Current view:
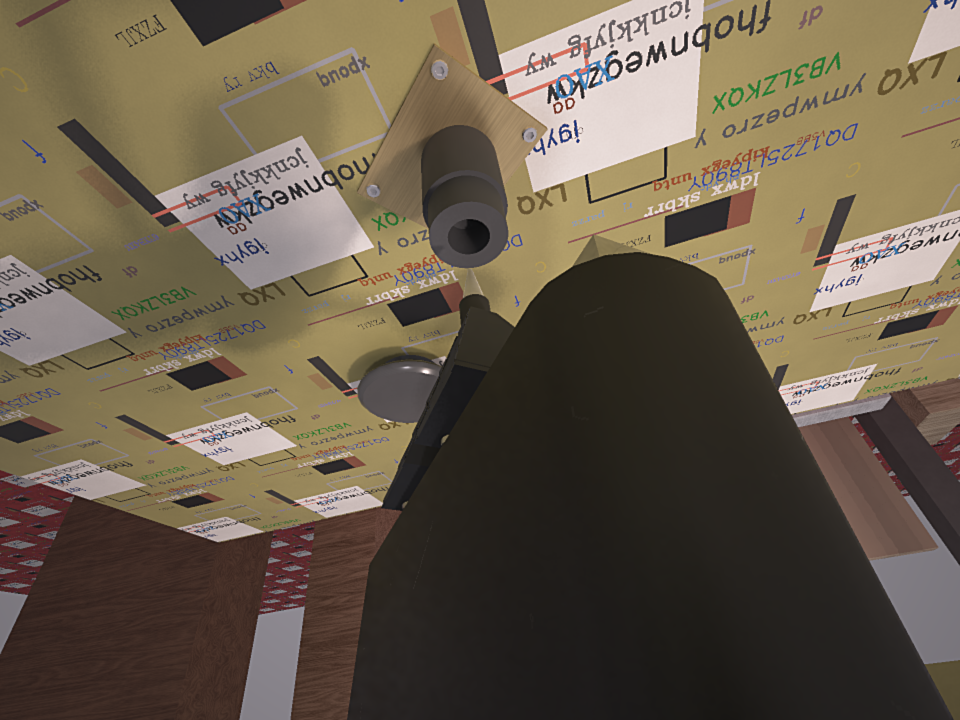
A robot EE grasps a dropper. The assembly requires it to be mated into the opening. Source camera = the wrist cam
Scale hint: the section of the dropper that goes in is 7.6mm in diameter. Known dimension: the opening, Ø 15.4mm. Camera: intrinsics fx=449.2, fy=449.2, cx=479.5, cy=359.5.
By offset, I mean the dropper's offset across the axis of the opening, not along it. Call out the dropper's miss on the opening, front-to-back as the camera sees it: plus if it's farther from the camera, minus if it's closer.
-0.7 mm
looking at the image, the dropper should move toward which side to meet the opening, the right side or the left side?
the right side
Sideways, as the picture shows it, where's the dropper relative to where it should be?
Too far left
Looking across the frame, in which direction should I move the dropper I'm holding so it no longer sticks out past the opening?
To the right.
